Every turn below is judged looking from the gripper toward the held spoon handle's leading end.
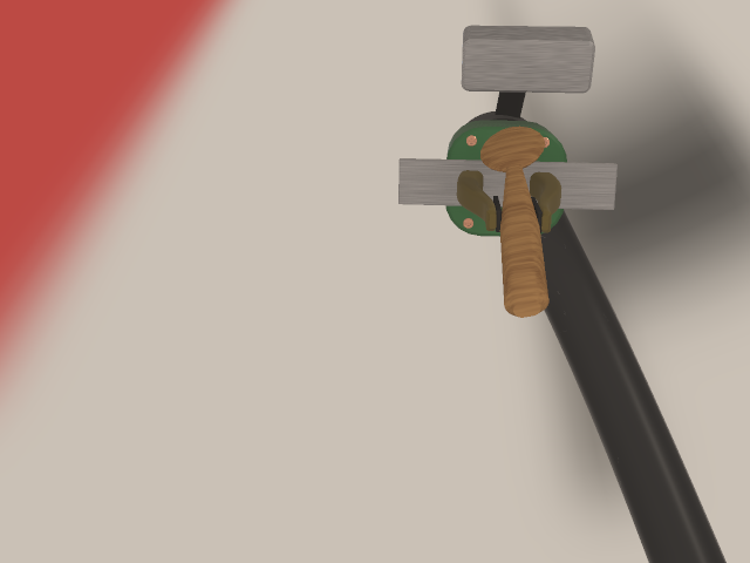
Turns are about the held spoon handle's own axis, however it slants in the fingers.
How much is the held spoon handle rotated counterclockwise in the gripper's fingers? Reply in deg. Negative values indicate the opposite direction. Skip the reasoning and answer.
-14.4
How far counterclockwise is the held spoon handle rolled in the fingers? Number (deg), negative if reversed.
-14.4
